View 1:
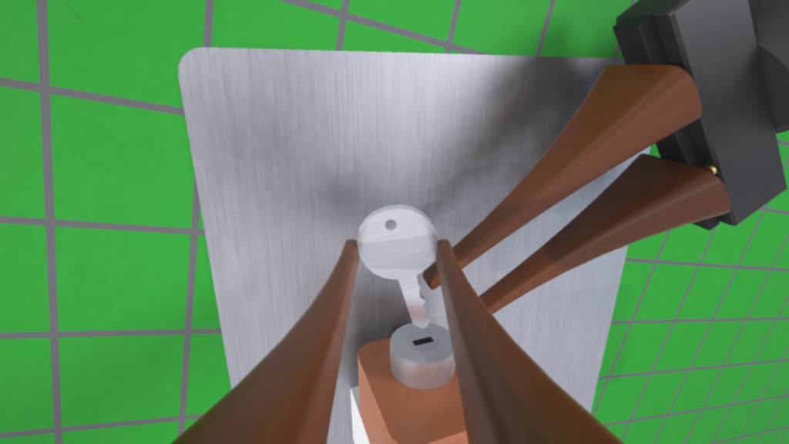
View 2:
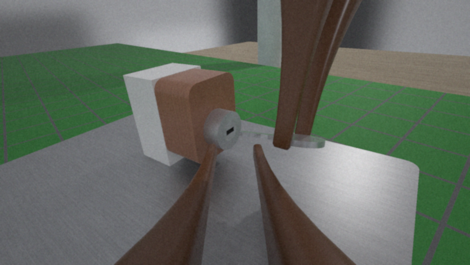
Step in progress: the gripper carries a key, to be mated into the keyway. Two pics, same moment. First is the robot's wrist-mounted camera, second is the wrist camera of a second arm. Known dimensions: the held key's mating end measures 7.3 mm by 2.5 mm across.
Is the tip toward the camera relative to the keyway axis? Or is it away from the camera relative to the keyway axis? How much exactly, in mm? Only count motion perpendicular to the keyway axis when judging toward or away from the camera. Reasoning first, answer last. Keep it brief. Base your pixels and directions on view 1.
View 1: tip at [423, 325], keyway at [423, 341]
View 2: tip at [239, 133], keyway at [230, 130]
Let g be the gap along the axis, d the offset away from view 1's camera, and s the offset to the right in view 1
s ≈ 0.1 mm
In view 1 it looks 5.8 mm out along the axis: 0.8 g + 0.6 d = 5.8
In view 2 it looks -0.3 mm across the axis (down is positive): 0.99 d + 0.14 s = -0.3
Solving: g = 7.5 mm, d = -0.3 mm
Final answer: Toward, 0.3 mm

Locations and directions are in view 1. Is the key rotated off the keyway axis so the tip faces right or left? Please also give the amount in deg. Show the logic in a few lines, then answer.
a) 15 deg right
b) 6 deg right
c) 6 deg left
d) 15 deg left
Tip at [423, 325]
50 mm back along its center line: [387, 212]
If it were straight, that would be at [427, 202]
The difference has a component of 38.9 px left
At about 2.95 px/mm, that's 38.9 / 2.95 = 13.2 mm
Its tail end leans asin(13.2 / 50) = 15° that way, so its tip points right
Final answer: a

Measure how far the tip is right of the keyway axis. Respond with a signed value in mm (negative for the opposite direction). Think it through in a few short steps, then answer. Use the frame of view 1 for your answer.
Tip at [423, 325], keyway at [423, 341]
Gap along the axis ≈ 7.5 mm
Pushed straight in, it lands at [423, 341]
Its miss has a component of 0.4 px right
Scale that way ≈ 2.55 px/mm
Offset = 0.4 / 2.55 = 0.2 mm
Final answer: +0.2

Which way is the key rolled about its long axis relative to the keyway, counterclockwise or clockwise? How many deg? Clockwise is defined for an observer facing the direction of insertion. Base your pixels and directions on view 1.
Clockwise, 20 deg

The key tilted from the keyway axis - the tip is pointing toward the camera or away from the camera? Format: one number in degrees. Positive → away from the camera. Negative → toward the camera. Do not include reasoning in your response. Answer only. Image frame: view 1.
+7

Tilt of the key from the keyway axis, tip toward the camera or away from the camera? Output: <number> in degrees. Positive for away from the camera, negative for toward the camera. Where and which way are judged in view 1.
+7
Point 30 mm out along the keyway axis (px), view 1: [424, 273]
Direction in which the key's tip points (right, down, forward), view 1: [0.27, 0.87, 0.42]
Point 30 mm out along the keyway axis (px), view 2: [271, 142]
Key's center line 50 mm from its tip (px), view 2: [322, 142]
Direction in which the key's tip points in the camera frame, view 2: [-0.94, -0.11, 0.31]
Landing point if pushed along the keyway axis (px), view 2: [230, 130]
